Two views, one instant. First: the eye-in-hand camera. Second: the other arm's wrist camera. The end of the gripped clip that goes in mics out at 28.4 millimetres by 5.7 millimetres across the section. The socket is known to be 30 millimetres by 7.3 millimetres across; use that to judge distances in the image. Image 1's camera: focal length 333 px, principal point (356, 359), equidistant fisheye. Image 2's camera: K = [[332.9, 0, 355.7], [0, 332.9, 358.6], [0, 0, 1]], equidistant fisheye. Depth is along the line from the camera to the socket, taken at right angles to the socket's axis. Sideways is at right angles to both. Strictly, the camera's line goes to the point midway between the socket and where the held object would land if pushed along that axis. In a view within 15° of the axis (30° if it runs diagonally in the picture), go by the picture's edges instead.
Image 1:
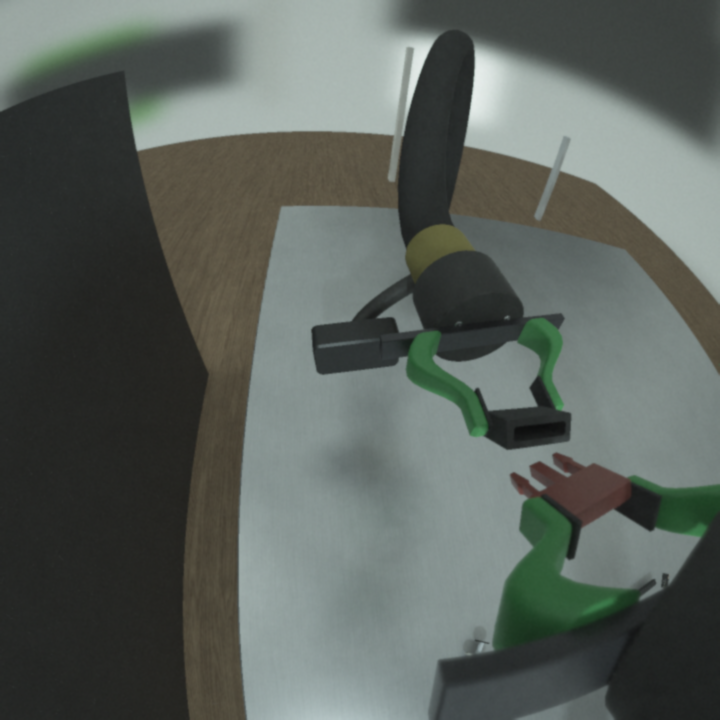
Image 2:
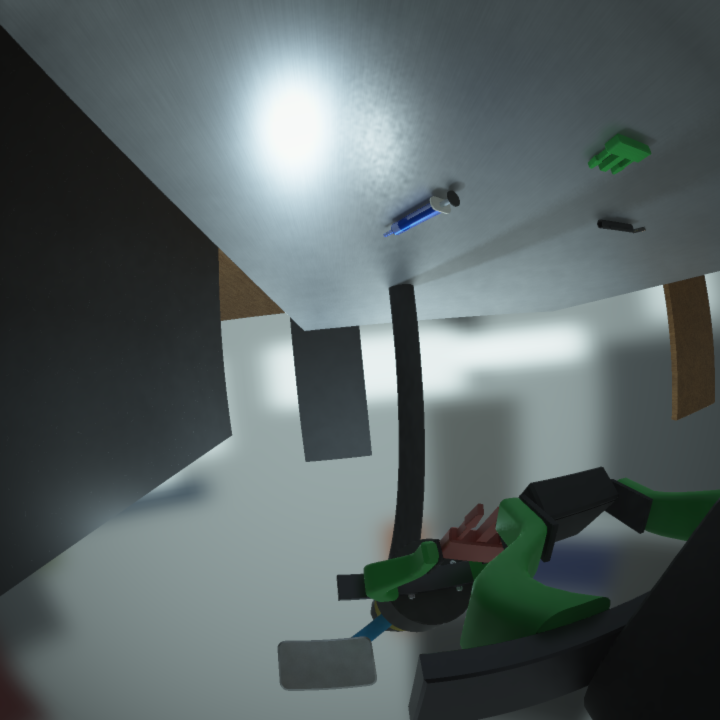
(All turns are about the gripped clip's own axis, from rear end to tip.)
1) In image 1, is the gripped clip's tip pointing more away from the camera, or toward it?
Away

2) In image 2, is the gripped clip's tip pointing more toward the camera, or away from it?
Toward

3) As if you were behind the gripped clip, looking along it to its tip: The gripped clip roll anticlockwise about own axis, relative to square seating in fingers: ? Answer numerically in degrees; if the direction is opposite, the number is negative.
16.8
